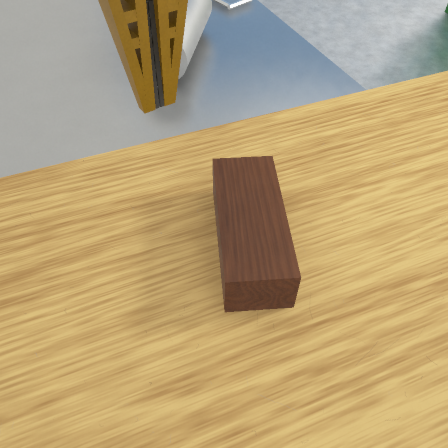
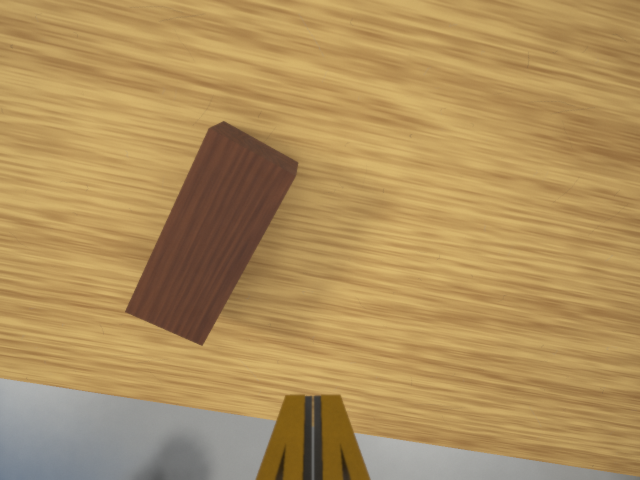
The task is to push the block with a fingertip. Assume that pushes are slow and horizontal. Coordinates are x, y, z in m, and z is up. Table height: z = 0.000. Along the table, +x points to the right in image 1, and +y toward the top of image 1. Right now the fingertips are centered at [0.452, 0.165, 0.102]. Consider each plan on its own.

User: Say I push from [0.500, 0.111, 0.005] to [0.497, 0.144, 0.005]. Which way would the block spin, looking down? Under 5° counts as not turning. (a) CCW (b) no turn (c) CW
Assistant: b

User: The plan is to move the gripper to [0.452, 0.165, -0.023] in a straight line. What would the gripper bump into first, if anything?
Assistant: The table
